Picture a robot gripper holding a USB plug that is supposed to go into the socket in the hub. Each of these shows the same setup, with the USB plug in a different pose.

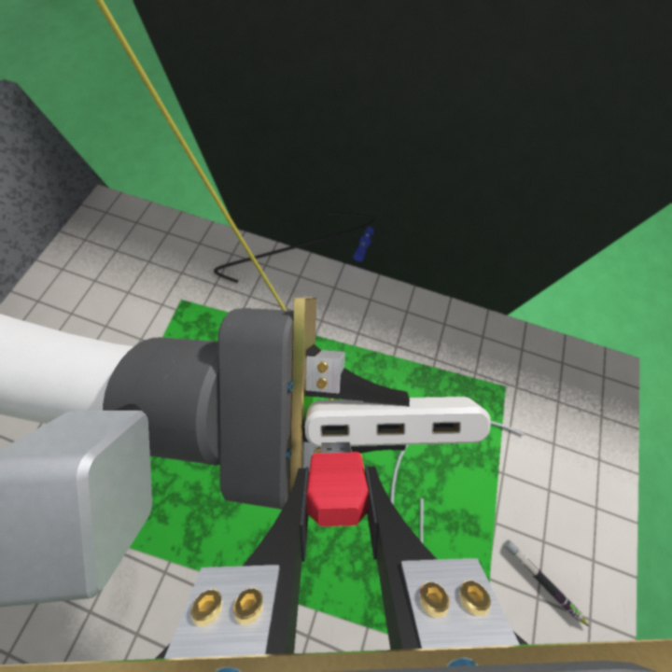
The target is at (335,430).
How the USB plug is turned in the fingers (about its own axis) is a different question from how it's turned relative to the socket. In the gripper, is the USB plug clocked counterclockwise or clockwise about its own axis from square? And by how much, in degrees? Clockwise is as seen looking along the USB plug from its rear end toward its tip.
0°

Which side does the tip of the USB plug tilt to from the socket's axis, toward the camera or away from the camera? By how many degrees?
0°

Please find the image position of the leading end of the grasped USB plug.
(335,446)

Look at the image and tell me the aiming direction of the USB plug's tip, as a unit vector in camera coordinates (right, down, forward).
[-0.02, -0.14, 0.99]

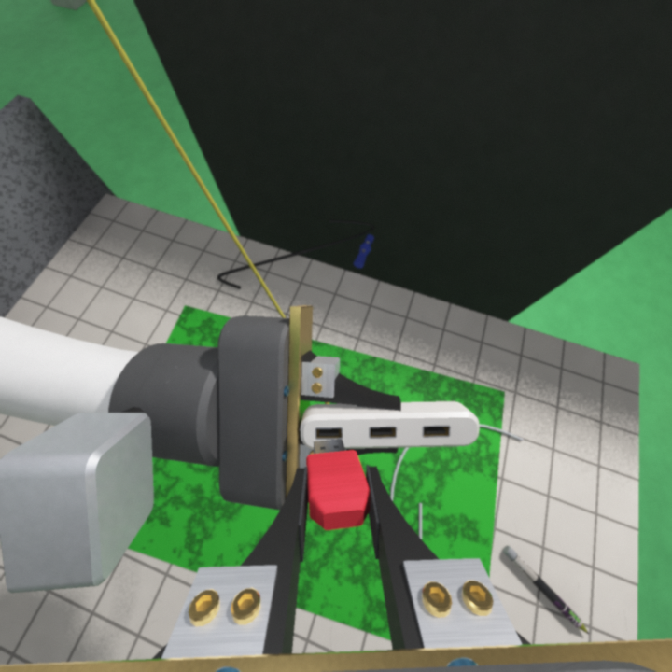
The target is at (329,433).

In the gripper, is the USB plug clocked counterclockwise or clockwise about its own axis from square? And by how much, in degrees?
0°

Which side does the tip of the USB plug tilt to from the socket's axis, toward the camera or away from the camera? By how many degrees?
Toward, 4°

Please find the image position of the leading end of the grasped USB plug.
(328,444)

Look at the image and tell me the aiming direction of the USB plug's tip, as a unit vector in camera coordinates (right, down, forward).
[-0.14, -0.19, 0.97]

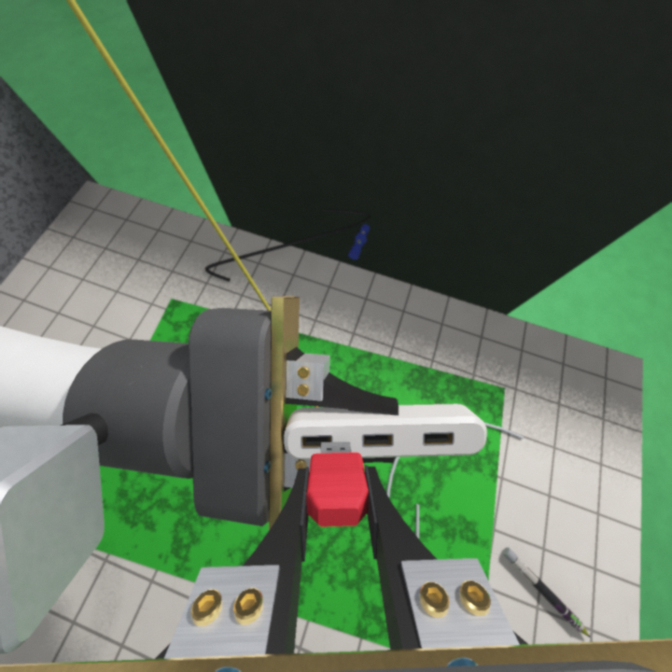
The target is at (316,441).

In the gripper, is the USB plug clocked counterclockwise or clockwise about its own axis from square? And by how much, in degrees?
0°

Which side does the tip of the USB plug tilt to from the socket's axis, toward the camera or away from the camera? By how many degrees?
0°

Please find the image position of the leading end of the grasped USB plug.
(335,446)

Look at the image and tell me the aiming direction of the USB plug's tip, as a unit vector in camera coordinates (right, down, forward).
[-0.02, -0.14, 0.99]

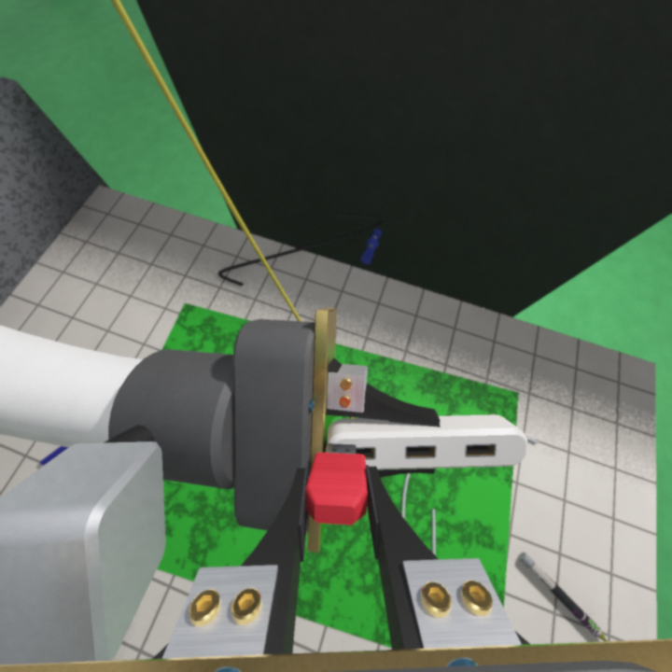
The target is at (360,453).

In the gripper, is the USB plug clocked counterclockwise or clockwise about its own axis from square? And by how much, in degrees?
Clockwise, 1°

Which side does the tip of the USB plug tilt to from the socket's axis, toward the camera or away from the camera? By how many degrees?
Away, 3°

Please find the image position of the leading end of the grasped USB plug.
(341,448)

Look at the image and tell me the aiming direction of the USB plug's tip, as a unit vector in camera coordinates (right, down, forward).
[0.07, -0.10, 0.99]
